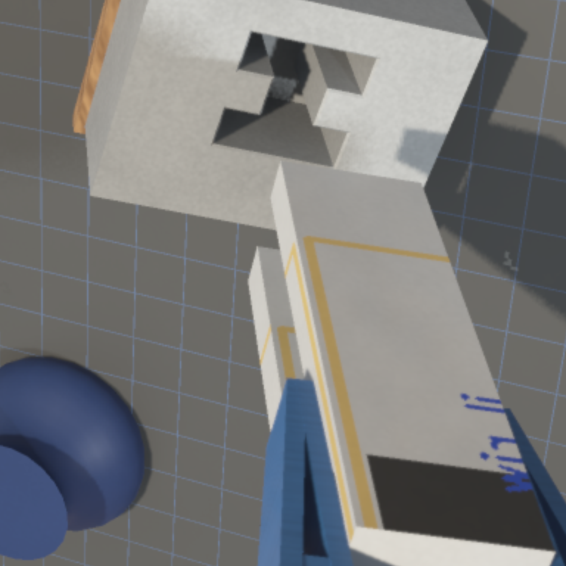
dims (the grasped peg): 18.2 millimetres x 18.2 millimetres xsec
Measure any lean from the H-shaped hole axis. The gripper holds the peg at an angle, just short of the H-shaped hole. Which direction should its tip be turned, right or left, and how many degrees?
Left, 2 degrees
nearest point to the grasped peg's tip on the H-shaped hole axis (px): (333, 231)
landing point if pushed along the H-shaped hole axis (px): (293, 104)
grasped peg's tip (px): (333, 232)
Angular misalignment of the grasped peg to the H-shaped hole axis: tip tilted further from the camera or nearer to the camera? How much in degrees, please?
4 degrees further
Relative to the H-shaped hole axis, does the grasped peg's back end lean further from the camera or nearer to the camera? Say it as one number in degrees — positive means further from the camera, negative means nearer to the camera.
-4
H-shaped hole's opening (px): (294, 102)
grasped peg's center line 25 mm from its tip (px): (361, 348)
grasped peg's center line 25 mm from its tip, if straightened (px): (371, 357)
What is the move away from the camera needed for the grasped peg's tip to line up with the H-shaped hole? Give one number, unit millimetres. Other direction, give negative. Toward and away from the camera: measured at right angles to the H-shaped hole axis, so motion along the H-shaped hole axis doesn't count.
-0.2
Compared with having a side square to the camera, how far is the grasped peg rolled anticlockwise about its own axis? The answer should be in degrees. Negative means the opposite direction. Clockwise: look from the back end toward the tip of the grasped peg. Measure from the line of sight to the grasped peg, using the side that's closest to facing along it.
-26
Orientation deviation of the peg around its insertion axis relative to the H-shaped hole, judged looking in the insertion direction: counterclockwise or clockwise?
counterclockwise
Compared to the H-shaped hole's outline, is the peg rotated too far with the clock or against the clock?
against
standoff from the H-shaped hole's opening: 32.8 mm
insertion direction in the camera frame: [-0.07, -0.56, 0.82]
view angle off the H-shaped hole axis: 31 degrees
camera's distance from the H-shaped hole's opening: 22.0 cm
